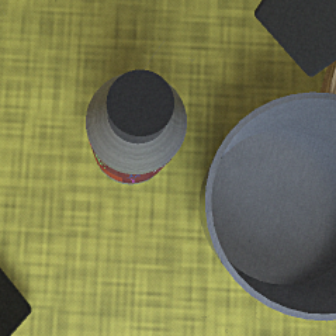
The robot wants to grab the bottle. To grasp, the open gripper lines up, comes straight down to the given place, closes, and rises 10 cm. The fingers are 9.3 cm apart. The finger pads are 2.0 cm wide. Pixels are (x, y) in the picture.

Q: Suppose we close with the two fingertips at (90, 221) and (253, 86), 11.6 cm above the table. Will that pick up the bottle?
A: No
